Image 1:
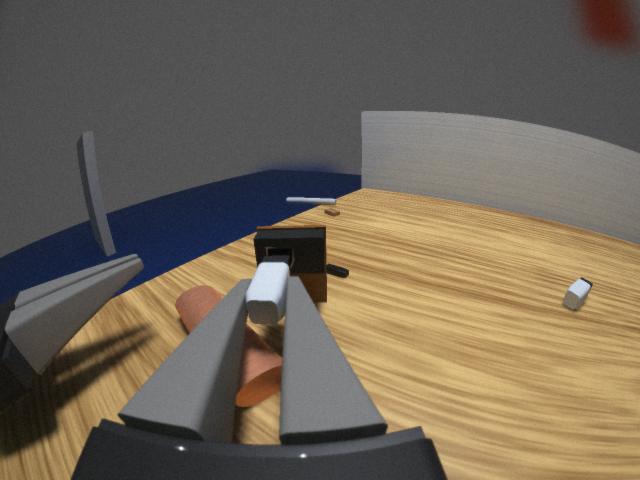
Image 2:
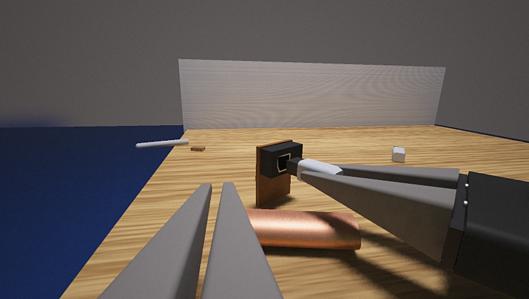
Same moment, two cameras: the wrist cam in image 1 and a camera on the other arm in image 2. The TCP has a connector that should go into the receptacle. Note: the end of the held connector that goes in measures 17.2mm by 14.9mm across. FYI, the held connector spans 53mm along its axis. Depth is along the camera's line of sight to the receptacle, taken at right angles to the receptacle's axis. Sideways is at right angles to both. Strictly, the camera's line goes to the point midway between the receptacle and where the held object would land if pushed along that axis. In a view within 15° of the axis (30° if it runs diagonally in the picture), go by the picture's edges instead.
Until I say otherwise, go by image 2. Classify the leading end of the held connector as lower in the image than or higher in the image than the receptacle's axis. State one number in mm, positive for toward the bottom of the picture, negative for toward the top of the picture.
0
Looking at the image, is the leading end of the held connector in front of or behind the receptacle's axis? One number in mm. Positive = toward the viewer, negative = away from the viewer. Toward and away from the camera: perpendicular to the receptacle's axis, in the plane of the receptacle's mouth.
0
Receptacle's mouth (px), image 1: (280, 258)
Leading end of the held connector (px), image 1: (278, 265)
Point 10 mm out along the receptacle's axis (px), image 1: (278, 264)
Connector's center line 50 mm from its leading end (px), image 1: (263, 308)
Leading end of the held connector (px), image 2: (291, 165)
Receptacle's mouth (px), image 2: (283, 162)
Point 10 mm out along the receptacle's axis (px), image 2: (290, 165)
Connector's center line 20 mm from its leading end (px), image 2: (307, 170)
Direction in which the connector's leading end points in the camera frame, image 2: [-0.69, -0.20, 0.70]
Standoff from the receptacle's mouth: 11 mm
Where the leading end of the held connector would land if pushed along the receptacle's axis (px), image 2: (283, 162)
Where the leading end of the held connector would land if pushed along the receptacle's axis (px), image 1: (280, 258)
